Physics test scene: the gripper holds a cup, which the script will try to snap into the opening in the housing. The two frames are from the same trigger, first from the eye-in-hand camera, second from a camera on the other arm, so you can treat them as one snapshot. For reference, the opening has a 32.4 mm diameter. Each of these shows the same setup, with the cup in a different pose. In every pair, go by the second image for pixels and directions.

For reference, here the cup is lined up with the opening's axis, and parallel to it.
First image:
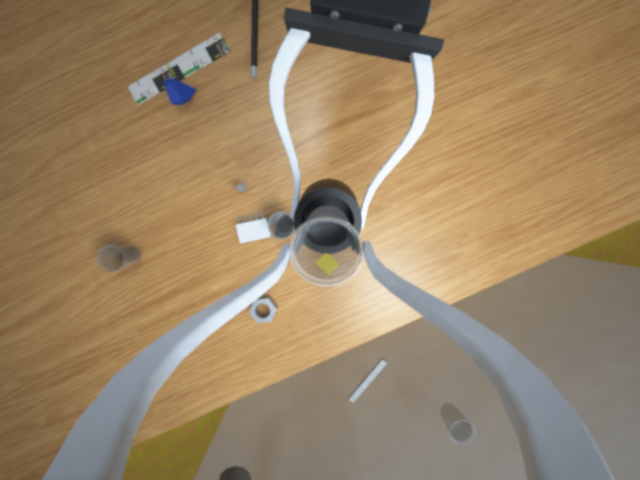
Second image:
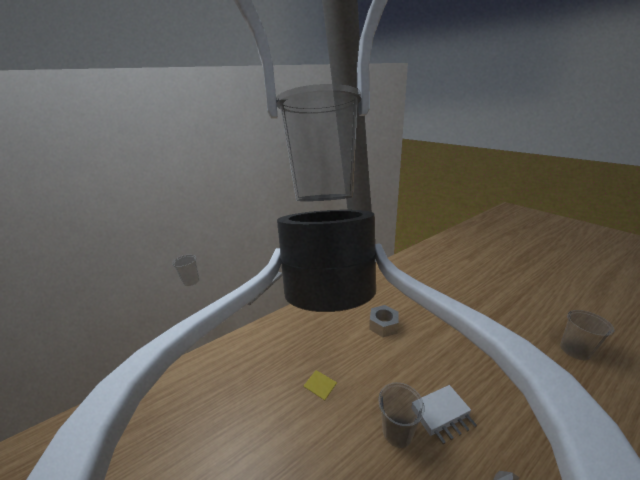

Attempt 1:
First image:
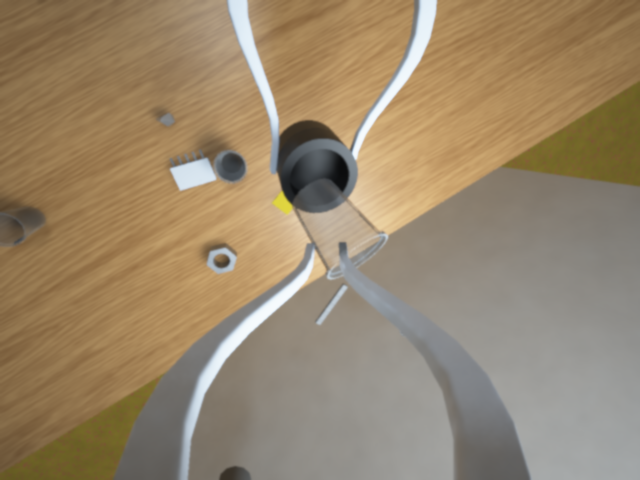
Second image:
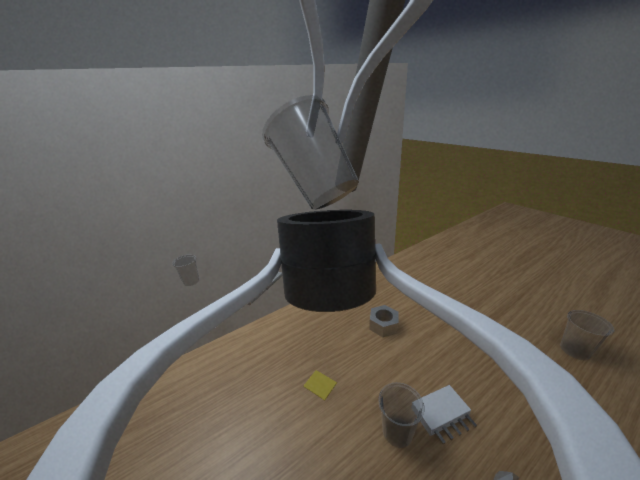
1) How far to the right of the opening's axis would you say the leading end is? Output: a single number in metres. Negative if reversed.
0.005

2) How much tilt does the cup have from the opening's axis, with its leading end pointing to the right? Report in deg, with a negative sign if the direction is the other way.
25

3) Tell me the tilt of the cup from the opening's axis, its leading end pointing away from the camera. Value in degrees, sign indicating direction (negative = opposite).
-21

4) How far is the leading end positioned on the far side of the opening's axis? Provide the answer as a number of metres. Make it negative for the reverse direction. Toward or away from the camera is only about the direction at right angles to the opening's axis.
0.006
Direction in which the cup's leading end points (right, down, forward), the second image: [0.46, 0.87, -0.15]
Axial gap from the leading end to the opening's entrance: 0.008 m

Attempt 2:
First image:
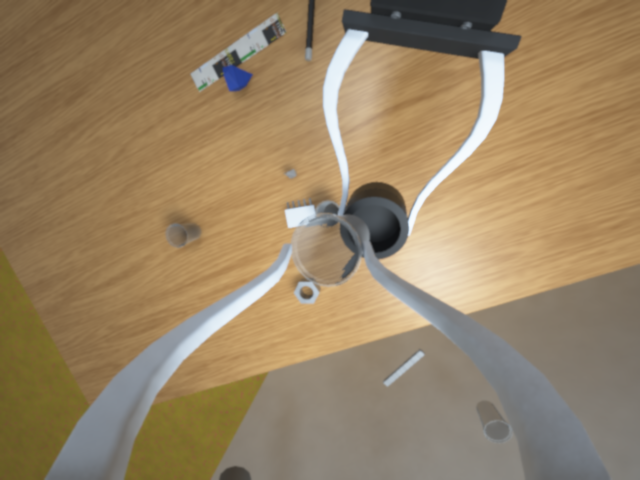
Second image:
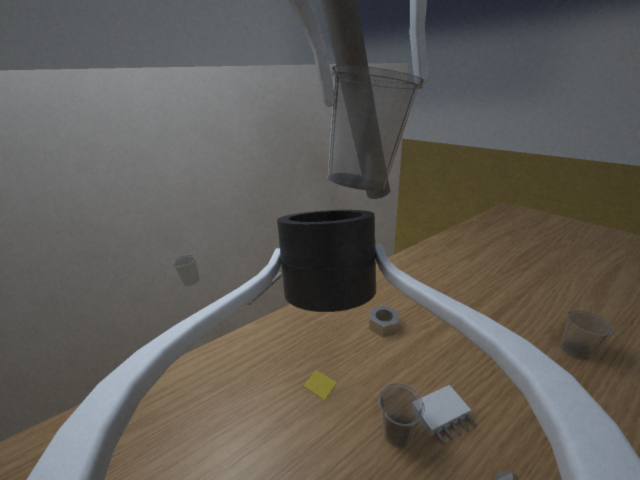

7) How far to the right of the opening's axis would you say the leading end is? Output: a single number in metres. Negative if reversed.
0.014

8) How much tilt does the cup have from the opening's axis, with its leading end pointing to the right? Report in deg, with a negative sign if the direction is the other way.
-13

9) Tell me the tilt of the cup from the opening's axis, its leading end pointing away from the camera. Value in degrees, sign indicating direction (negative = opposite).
12

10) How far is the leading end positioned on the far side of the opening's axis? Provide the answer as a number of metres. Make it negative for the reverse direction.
0.001
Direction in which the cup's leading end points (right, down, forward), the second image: [-0.14, 0.89, 0.42]
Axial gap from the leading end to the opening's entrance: 0.014 m

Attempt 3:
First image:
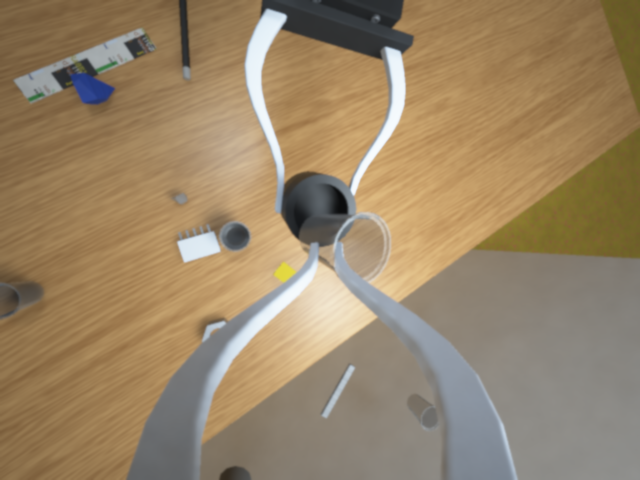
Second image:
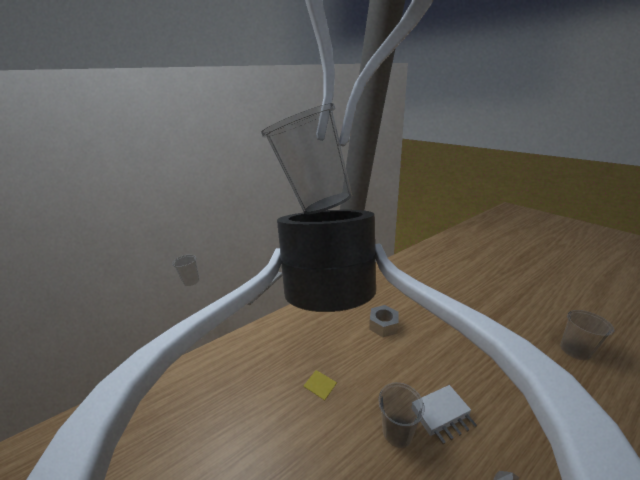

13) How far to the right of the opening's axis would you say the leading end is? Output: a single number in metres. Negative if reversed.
0.001

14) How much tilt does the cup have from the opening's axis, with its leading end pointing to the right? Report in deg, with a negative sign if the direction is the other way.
16

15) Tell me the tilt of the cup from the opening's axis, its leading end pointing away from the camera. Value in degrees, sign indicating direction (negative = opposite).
7

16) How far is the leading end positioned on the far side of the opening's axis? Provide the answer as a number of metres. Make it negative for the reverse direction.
0.013
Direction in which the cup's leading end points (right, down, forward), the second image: [0.34, 0.89, 0.31]
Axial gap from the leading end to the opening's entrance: 0.004 m

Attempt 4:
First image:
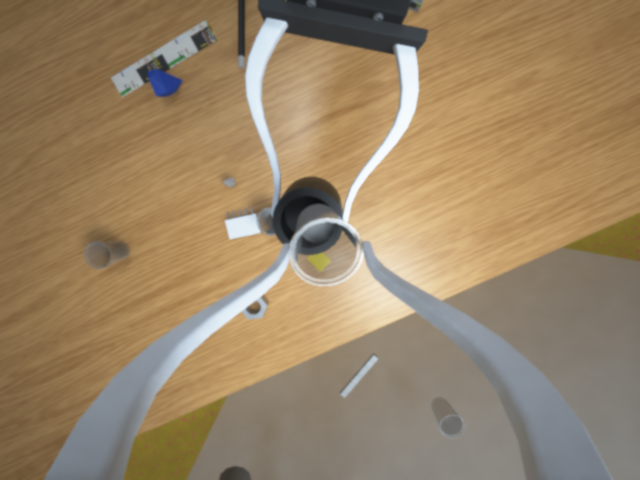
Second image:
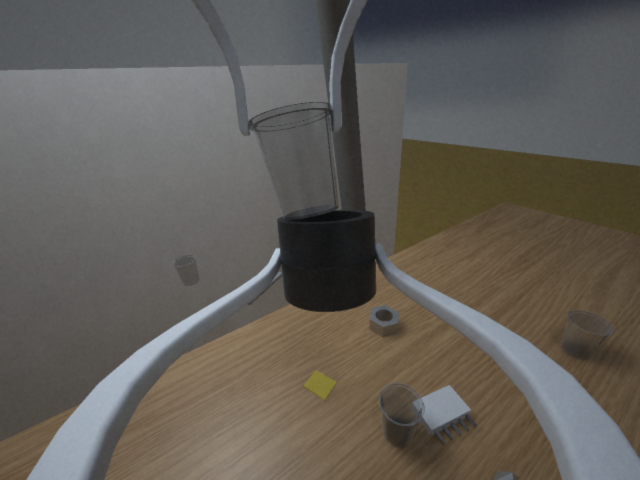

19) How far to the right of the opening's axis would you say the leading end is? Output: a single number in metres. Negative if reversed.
-0.006

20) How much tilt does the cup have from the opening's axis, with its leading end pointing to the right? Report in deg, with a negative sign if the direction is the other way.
8

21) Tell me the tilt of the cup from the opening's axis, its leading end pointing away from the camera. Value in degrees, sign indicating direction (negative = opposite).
1

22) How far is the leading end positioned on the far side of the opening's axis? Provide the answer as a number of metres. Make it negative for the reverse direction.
0.000
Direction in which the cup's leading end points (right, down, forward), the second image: [0.20, 0.95, 0.23]
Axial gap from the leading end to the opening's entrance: 0.002 m
